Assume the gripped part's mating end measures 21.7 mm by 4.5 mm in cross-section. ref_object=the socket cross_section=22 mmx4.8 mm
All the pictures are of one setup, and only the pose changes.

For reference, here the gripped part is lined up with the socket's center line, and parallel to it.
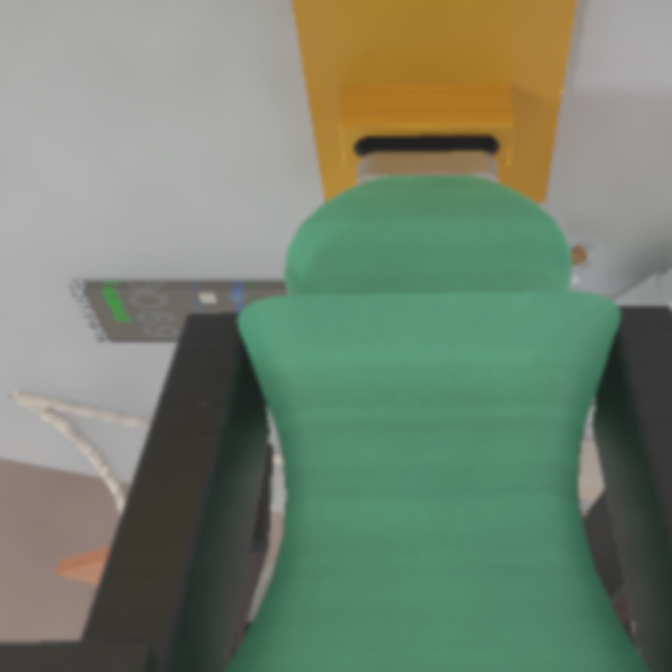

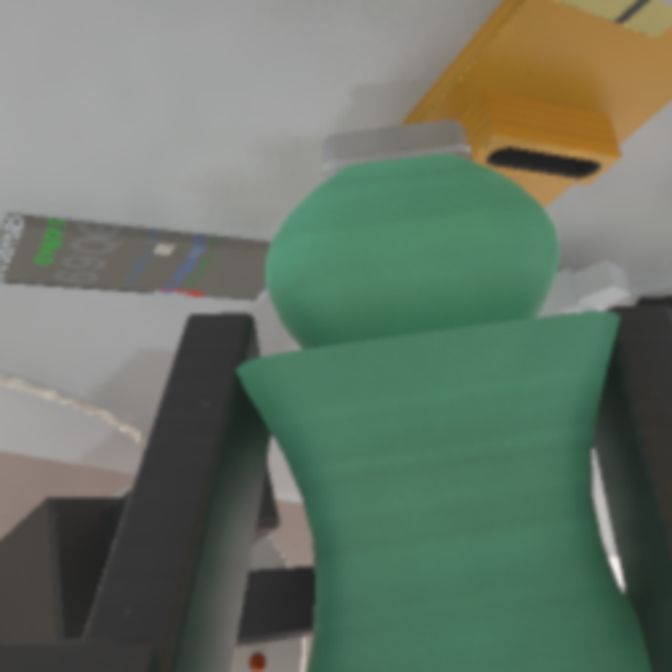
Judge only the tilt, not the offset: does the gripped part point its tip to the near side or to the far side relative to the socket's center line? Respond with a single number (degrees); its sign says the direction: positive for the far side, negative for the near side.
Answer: -5

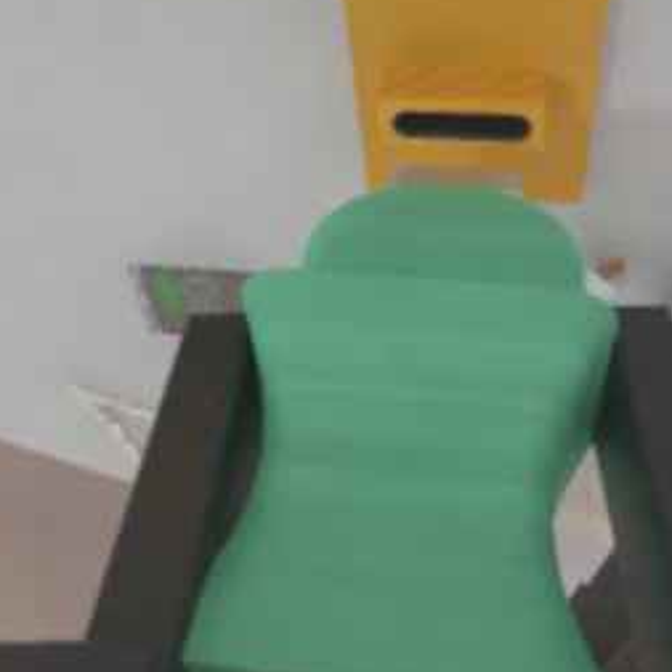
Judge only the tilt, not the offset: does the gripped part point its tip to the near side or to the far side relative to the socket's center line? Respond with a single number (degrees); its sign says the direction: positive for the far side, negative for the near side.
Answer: 0

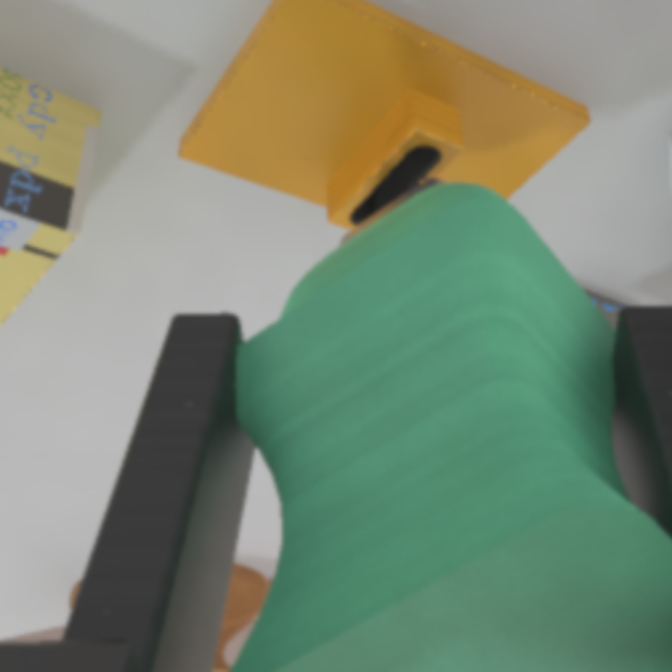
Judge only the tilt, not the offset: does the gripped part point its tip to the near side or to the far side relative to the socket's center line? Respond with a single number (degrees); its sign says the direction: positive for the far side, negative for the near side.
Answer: 16

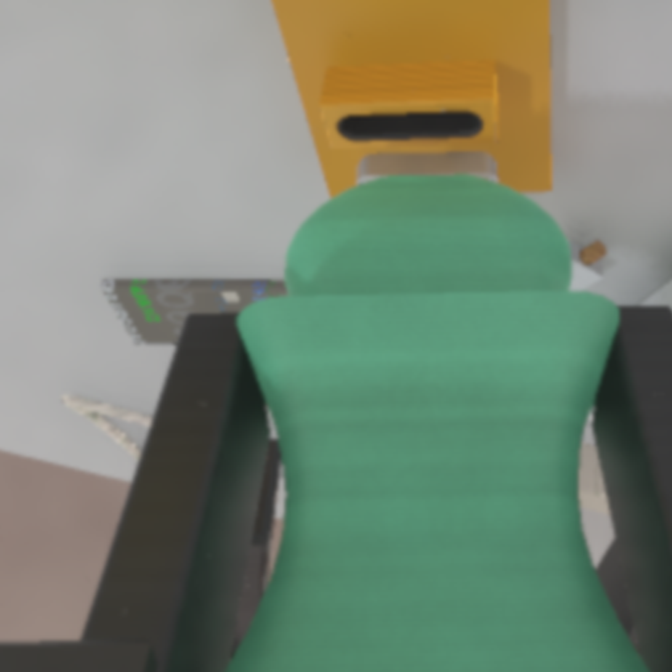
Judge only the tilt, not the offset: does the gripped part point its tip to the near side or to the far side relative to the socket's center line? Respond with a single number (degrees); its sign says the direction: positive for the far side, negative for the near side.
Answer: -3

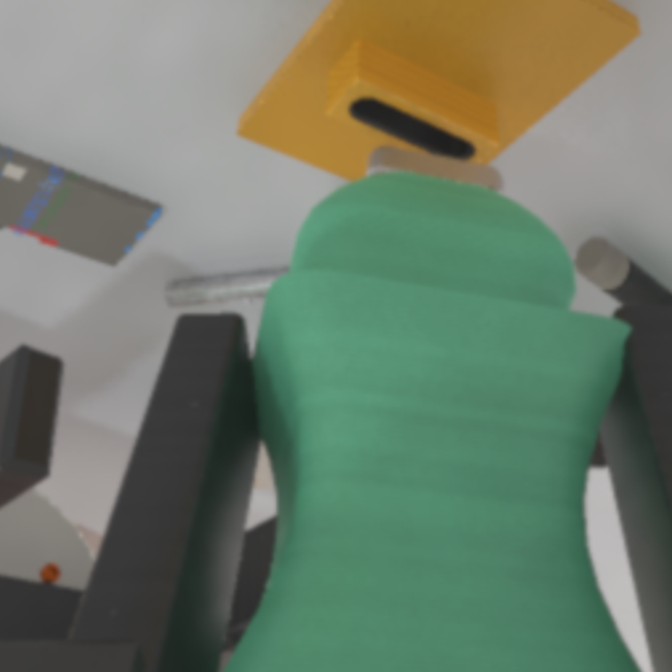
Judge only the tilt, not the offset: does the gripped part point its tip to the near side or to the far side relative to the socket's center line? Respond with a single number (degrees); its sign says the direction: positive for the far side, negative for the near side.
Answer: 2

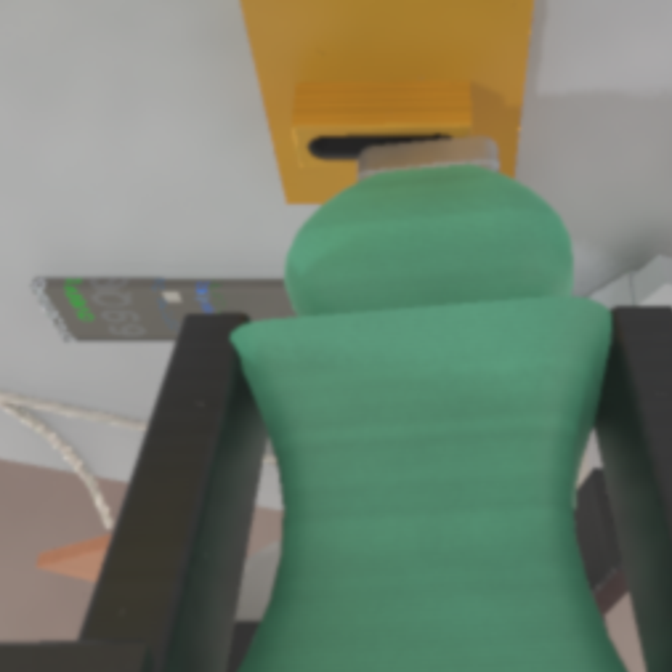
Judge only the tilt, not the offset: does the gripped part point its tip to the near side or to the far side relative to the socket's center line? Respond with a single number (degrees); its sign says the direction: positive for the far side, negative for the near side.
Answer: -4

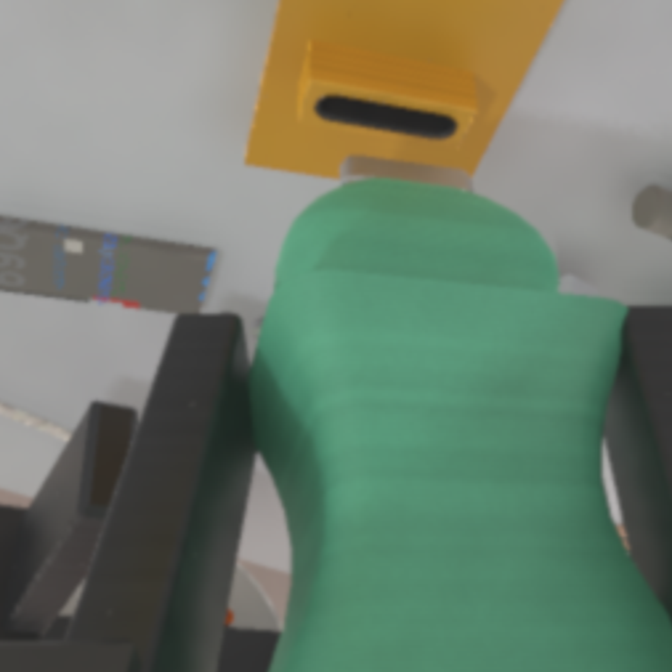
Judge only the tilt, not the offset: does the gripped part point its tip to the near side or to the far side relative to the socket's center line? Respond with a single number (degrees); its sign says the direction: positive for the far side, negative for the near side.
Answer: 2
